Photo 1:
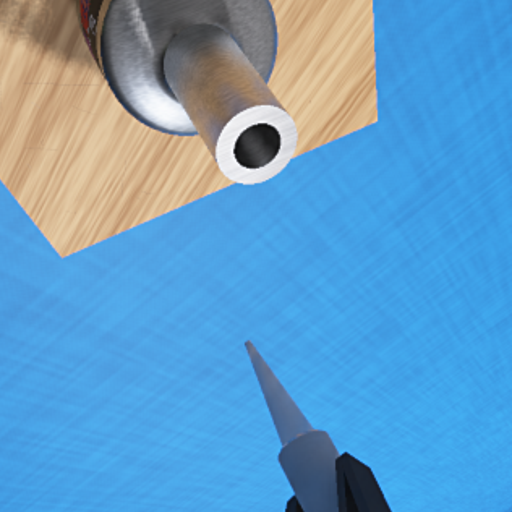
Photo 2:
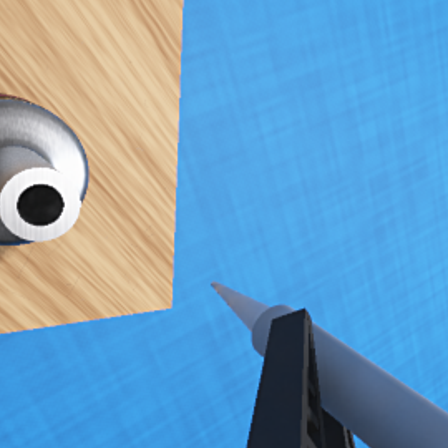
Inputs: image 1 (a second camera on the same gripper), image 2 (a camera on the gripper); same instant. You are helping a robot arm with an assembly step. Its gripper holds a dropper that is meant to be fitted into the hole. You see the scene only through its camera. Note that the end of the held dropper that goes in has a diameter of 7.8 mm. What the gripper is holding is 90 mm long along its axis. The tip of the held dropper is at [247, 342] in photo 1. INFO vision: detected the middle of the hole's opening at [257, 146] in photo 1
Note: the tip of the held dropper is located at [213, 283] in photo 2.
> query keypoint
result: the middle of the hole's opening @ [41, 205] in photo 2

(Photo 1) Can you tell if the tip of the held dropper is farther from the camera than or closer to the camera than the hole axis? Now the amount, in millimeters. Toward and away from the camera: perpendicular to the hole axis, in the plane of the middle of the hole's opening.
32.5 mm farther
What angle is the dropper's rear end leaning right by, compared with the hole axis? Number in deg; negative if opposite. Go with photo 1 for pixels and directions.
0.0
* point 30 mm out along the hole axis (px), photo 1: [329, 252]
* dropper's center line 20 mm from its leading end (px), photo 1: [284, 412]
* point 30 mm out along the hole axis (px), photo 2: [77, 243]
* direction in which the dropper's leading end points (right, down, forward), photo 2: [-0.59, -0.28, 0.76]
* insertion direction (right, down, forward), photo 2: [-0.59, -0.28, 0.76]
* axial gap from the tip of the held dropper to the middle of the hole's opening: 15.3 mm
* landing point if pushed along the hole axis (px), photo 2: [188, 264]
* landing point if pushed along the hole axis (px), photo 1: [222, 295]
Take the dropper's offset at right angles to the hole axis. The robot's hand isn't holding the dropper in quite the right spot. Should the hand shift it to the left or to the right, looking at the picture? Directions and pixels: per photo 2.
It should shift it to the left.
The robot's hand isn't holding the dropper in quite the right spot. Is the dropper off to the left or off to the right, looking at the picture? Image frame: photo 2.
It's off to the right.
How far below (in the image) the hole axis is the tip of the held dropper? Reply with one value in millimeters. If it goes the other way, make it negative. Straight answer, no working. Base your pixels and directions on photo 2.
22.1
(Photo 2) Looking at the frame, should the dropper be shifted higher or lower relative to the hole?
Higher
